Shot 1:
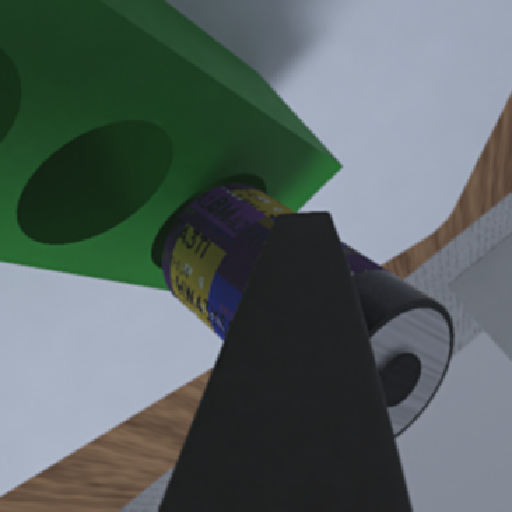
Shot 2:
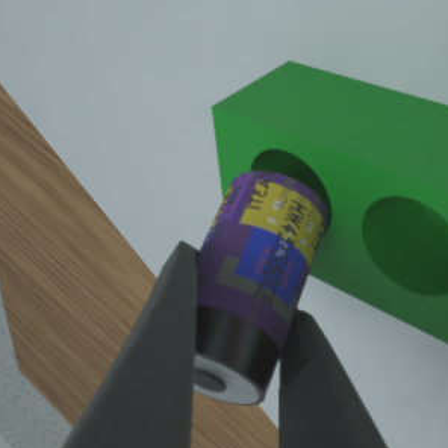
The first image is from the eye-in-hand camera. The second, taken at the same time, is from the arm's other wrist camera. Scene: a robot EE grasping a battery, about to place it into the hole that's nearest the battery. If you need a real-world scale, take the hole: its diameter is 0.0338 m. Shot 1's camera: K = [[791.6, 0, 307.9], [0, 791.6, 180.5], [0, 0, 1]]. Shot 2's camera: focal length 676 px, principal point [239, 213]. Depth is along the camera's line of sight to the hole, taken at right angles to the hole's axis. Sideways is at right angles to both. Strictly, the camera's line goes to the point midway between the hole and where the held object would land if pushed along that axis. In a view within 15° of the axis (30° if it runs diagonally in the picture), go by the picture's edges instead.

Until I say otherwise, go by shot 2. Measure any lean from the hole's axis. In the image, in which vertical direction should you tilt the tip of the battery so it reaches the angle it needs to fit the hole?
Down
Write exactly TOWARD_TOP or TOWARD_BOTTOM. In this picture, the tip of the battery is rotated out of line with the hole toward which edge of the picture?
TOWARD_TOP
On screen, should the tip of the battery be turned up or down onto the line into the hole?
down
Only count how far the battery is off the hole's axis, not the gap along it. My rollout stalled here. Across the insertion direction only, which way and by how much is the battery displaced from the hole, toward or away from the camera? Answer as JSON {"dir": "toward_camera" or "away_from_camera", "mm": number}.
{"dir": "toward_camera", "mm": 1.3}
